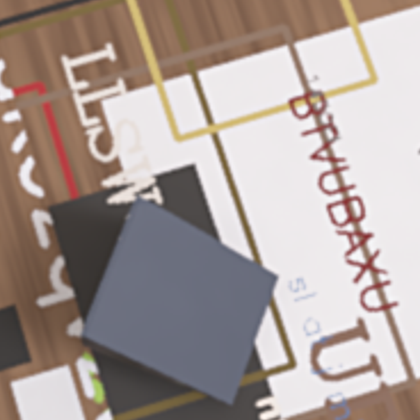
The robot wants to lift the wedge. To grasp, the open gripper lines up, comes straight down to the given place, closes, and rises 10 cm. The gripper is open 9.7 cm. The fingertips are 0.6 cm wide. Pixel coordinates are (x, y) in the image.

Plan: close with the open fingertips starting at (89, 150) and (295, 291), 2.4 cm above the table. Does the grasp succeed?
No
